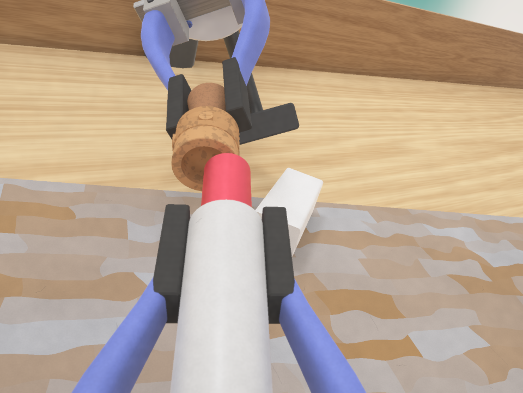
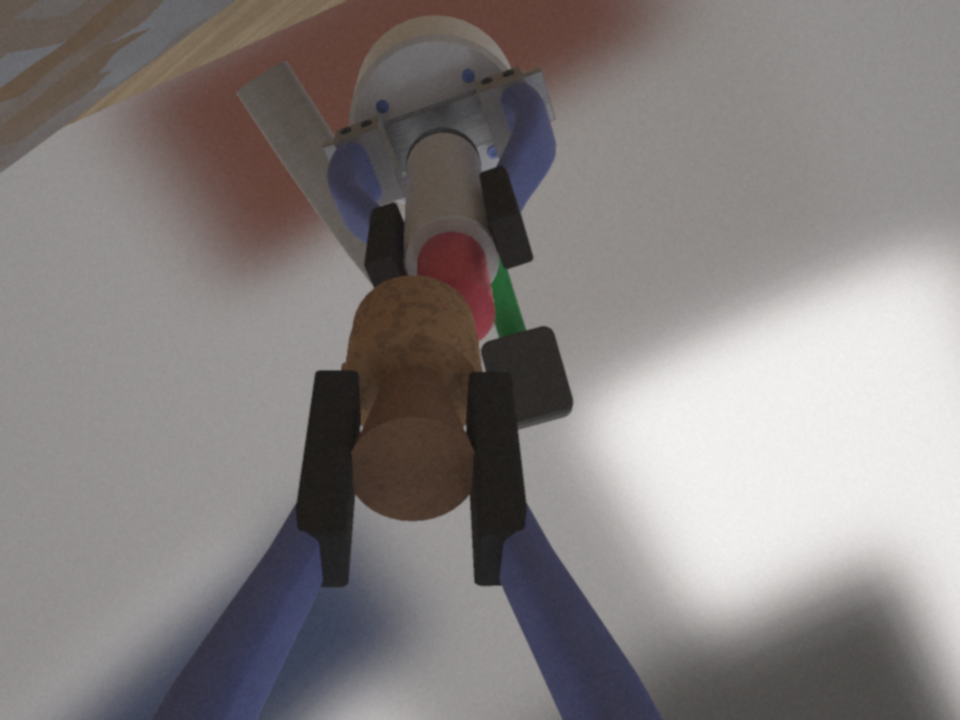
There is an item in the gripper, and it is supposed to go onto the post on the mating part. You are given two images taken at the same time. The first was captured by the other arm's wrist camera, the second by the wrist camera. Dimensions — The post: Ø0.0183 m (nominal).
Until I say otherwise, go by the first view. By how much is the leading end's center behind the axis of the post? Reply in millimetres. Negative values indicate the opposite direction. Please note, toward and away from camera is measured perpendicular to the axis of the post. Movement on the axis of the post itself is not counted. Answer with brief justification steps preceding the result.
Leading end at (205, 166), post at (227, 169)
Gap along the axis ≈ 6.0 mm
Pushed straight on, it lands at (204, 175)
Its miss has a component of 7.4 px away from the viewer
Scale that way ≈ 2.0 px/mm
Offset = 7.4 / 2.0 = 3.7 mm
Answer: 3.7

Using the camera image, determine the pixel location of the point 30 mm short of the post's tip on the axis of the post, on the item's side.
(228, 128)

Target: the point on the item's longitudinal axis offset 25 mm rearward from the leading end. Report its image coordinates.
(207, 132)

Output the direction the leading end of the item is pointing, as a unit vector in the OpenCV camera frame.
[0.04, 0.65, -0.76]

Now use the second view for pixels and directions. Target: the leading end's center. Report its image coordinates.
(414, 330)

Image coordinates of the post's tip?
(456, 318)

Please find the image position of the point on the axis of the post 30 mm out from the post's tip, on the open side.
(462, 386)

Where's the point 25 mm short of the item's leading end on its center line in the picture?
(413, 389)

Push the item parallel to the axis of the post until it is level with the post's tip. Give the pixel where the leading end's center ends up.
(414, 318)
